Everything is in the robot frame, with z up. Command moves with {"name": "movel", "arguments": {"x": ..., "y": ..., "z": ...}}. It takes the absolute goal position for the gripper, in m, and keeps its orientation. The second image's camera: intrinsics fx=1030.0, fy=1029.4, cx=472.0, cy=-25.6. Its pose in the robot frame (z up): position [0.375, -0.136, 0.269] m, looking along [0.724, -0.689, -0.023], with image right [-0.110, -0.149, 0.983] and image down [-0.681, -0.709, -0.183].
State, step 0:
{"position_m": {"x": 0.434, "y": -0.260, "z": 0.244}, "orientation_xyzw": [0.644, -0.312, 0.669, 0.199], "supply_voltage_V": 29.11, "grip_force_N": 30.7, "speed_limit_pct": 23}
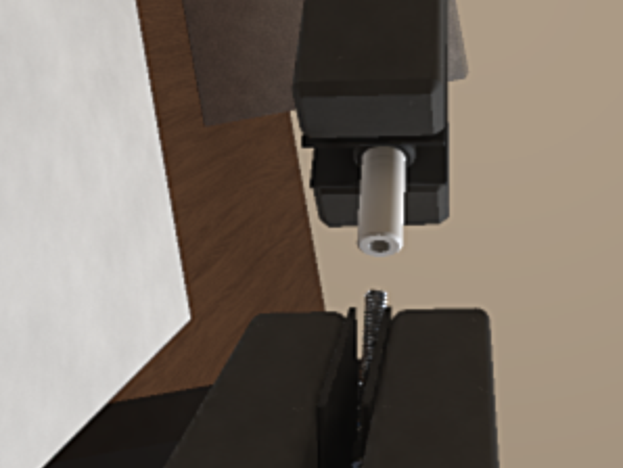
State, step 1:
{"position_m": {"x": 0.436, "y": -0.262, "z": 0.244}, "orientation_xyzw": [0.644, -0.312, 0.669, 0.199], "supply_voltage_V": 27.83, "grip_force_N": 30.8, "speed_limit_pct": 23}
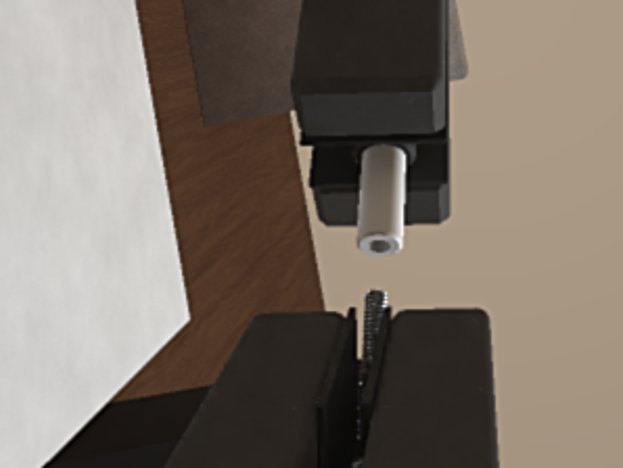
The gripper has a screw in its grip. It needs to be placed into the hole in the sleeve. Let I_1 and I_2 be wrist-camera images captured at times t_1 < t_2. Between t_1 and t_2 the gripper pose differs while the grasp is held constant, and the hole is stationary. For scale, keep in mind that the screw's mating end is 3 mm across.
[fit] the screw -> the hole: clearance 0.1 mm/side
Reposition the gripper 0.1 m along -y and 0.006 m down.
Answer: {"name": "movel", "arguments": {"x": 0.436, "y": -0.362, "z": 0.238}}

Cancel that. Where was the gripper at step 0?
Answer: {"x": 0.434, "y": -0.260, "z": 0.244}
